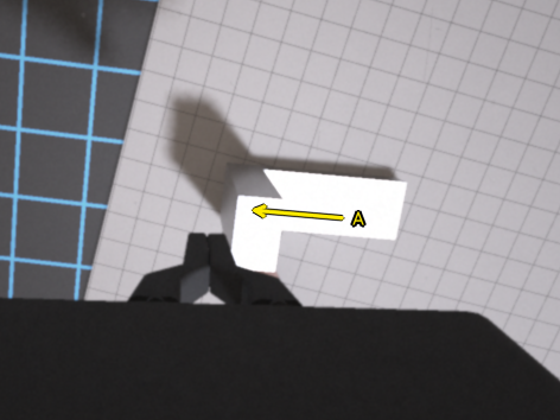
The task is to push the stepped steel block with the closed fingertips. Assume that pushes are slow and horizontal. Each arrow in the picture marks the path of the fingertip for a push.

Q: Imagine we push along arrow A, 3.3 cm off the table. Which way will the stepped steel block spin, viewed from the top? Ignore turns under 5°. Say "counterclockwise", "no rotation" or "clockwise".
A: no rotation
